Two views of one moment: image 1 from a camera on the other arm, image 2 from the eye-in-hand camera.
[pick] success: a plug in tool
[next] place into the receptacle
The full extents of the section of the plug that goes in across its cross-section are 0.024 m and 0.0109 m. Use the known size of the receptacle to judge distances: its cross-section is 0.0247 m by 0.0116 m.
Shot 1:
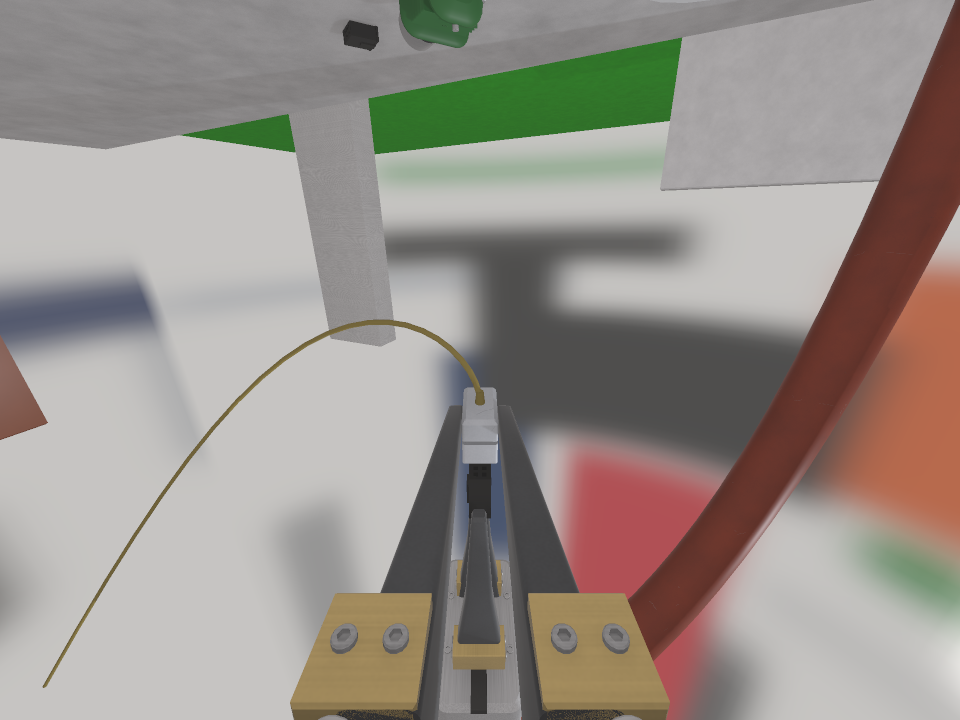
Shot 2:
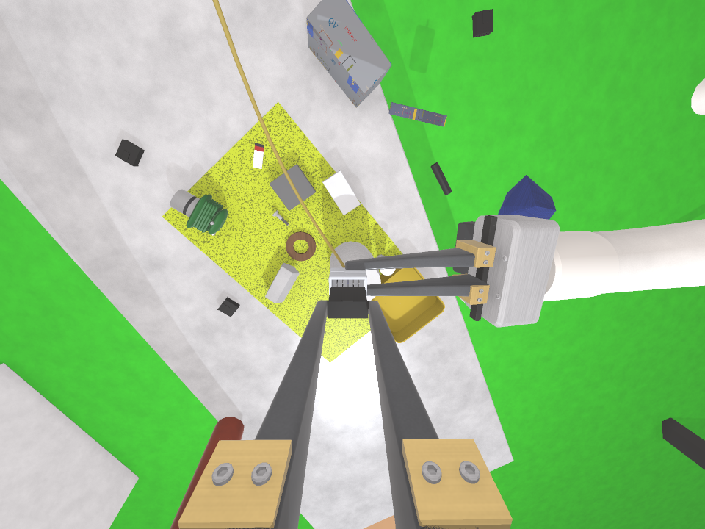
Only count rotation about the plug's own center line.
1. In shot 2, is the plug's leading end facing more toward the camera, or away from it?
Away
